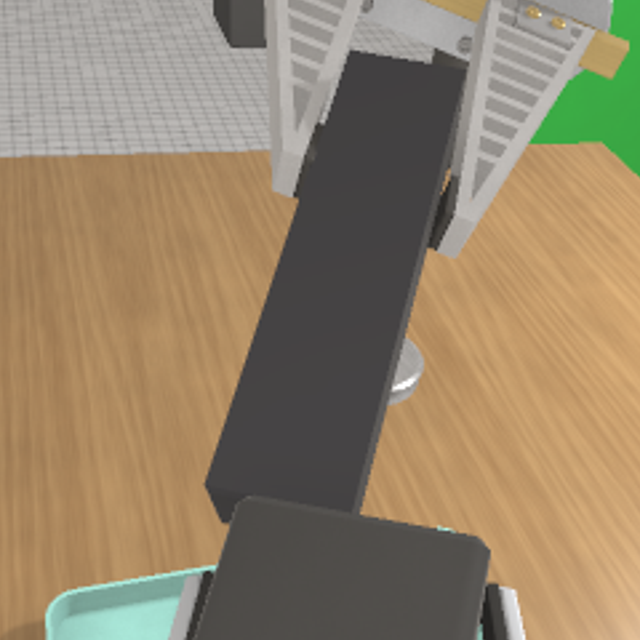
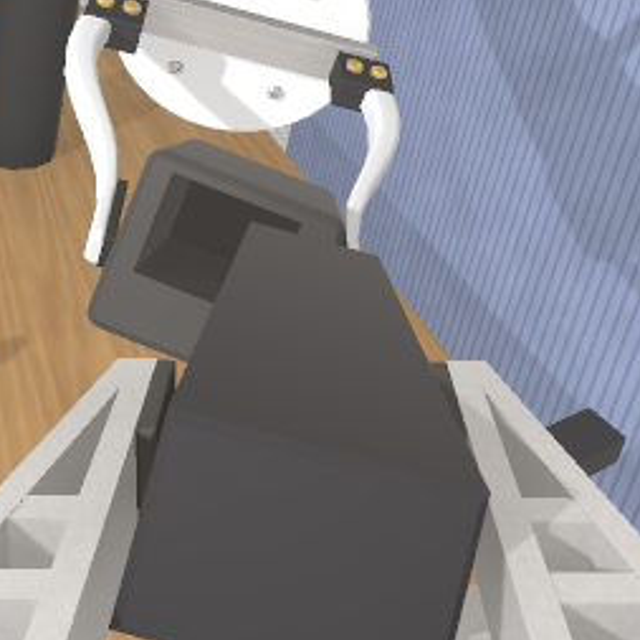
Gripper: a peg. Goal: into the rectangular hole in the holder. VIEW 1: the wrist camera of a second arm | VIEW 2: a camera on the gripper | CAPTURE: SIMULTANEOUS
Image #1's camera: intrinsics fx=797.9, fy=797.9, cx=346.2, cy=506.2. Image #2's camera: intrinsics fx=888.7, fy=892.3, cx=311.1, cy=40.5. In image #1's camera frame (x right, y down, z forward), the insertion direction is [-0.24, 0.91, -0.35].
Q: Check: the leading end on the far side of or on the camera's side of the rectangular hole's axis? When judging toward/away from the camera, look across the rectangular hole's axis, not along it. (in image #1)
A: far side

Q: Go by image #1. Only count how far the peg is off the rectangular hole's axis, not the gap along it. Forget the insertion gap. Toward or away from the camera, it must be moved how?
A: Toward the camera

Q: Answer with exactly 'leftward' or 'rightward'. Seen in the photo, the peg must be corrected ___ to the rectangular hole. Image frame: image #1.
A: rightward

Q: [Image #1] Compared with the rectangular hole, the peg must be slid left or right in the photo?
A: Right

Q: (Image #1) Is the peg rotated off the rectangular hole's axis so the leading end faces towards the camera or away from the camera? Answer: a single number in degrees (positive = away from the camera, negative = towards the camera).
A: 0

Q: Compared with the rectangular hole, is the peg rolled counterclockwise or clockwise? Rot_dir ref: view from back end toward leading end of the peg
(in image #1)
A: counterclockwise

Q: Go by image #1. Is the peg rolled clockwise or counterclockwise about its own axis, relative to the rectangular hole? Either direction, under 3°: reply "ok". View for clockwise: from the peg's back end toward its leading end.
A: counterclockwise

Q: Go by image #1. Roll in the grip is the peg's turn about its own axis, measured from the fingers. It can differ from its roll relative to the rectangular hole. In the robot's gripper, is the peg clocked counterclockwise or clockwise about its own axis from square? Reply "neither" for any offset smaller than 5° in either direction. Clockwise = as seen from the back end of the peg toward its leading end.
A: clockwise

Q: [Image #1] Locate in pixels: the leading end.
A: (279, 523)

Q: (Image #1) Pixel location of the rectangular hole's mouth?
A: (372, 541)

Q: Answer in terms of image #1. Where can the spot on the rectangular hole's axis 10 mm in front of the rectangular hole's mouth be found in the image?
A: (384, 492)

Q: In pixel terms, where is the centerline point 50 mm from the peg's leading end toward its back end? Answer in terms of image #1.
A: (342, 306)

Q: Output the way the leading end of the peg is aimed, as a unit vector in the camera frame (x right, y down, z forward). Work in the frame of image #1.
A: [-0.24, 0.91, -0.35]

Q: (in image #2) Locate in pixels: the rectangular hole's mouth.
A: (222, 249)

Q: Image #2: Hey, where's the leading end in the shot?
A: (303, 280)

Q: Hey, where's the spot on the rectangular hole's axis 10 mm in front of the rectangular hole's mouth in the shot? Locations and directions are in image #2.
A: (217, 257)

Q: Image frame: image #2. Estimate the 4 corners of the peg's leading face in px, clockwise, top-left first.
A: (254, 226), (372, 258), (352, 335), (233, 303)

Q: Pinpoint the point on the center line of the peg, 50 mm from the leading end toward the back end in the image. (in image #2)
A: (302, 347)

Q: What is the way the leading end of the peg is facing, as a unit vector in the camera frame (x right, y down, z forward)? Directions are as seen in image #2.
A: [-0.01, 0.07, 1.00]

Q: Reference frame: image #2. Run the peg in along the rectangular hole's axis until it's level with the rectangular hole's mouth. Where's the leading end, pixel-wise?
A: (303, 280)

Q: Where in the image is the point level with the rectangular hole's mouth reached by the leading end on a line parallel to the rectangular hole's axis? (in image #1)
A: (279, 523)

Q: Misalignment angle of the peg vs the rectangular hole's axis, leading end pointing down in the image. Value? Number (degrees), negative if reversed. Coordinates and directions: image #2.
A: 0
